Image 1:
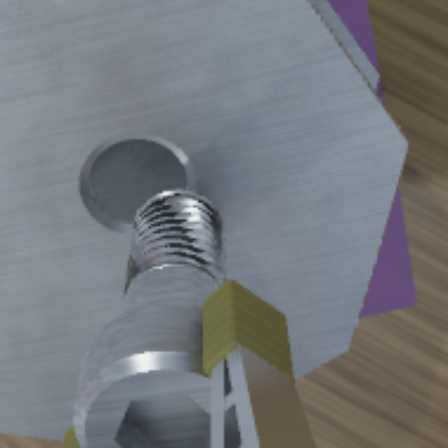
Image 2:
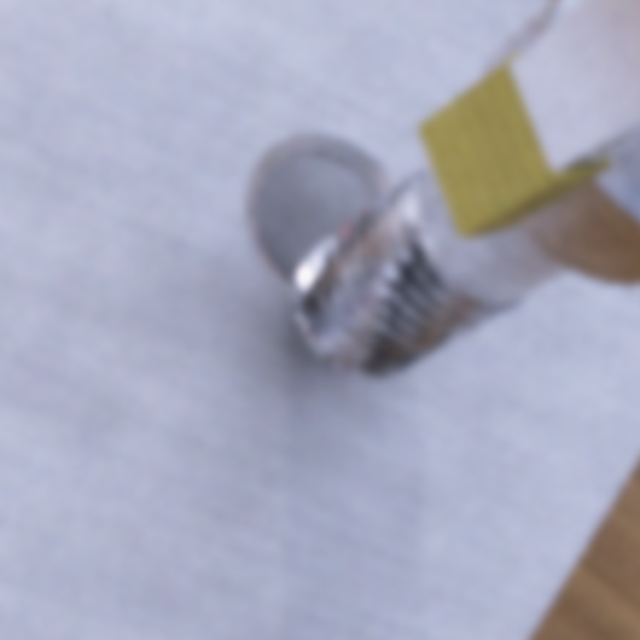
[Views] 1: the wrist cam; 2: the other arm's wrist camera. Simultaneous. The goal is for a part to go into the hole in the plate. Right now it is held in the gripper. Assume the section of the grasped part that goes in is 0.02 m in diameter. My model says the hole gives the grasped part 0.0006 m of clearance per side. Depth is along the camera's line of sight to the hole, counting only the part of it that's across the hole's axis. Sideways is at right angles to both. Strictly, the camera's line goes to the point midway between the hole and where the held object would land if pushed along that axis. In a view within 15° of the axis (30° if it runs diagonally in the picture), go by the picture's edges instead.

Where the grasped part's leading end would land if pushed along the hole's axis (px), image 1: (178, 223)
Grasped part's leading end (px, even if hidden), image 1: (178, 227)
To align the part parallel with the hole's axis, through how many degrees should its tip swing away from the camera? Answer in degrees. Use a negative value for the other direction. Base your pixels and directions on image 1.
-2
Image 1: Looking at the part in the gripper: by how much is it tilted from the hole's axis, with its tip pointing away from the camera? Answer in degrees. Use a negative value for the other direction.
+2
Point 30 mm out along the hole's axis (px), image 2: (454, 138)
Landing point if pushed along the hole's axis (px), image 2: (353, 313)
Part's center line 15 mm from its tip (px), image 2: (418, 270)
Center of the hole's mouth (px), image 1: (137, 186)
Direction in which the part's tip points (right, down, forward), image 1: [0.02, -0.37, 0.93]
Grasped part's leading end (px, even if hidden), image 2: (358, 310)
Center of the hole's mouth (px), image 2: (330, 221)
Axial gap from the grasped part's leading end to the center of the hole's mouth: 1.5 mm
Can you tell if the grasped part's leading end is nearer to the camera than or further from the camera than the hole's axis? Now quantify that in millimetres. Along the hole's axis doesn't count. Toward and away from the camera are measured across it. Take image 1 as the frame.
9.1 mm further
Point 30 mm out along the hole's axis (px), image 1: (133, 265)
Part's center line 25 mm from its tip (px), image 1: (175, 291)
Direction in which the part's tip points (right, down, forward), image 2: [-0.49, 0.23, 0.84]
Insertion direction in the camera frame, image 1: [-0.01, -0.40, 0.92]
